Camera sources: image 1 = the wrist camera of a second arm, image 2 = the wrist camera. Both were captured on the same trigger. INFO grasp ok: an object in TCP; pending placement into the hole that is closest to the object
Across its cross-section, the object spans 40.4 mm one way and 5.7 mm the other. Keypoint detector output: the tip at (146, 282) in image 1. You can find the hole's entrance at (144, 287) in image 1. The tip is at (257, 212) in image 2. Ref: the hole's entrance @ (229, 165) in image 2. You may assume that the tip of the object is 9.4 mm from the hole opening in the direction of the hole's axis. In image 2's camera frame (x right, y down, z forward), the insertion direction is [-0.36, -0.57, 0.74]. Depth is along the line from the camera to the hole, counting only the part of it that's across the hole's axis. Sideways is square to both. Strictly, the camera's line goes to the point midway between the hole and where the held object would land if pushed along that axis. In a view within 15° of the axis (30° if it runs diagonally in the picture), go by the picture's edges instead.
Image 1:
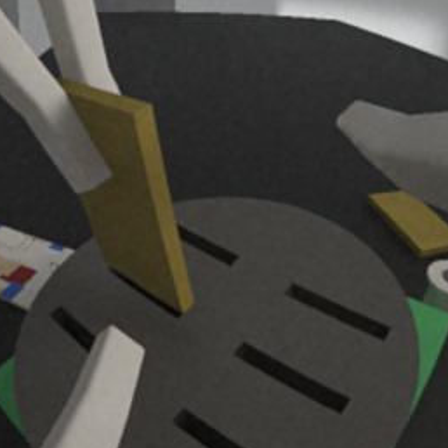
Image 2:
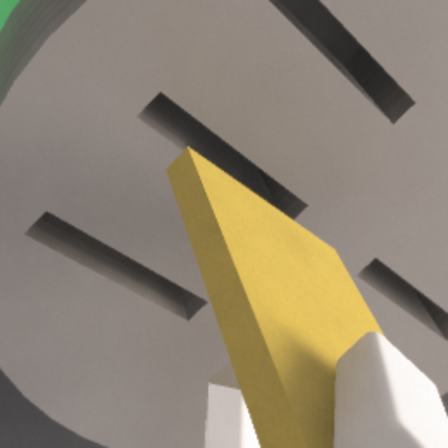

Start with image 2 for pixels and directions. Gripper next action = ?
Move the object 1 mm to the left and 6 mm toward the viewer. Then guide it straight in.
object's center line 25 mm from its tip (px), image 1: (130, 233)
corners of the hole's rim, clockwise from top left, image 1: (105, 268), (116, 259), (189, 307), (177, 319)
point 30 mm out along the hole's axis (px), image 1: (125, 233)
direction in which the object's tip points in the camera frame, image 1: [0.08, 0.83, 0.55]
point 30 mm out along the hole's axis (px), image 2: (273, 257)
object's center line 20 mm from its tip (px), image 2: (288, 277)
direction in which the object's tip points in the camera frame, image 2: [-0.36, -0.57, 0.74]
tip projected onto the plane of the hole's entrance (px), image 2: (244, 186)
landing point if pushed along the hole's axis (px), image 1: (152, 297)
